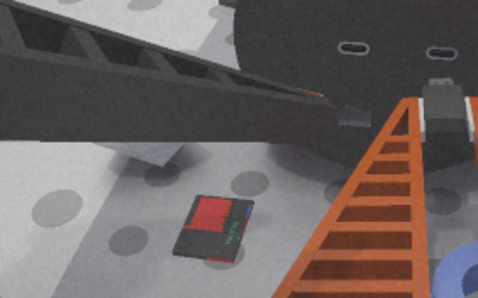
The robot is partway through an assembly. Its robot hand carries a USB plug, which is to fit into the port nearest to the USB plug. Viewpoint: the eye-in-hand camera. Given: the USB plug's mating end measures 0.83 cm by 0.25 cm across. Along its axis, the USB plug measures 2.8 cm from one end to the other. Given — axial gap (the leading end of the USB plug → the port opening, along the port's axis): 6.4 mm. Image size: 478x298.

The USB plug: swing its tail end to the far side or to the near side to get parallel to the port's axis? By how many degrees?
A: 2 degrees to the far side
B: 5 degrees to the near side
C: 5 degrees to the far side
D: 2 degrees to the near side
C

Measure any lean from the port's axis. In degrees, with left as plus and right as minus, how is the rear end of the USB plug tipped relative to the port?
-4°
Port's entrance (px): [442, 53]
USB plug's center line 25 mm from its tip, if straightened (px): [439, 126]
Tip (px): [440, 81]

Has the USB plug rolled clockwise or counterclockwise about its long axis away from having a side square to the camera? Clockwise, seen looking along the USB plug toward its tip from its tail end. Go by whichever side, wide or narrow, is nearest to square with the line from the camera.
Clockwise
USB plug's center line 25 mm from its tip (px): [445, 120]
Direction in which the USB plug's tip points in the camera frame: [-0.01, -0.53, 0.85]
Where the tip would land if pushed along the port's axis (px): [440, 71]

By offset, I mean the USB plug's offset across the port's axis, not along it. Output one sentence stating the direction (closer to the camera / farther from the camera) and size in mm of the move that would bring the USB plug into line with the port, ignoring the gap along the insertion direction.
Move it 7 mm closer to the camera.

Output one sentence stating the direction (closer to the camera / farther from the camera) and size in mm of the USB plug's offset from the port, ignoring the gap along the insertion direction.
The USB plug is 7 mm farther from the camera.
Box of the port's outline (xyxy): [429, 49, 455, 57]
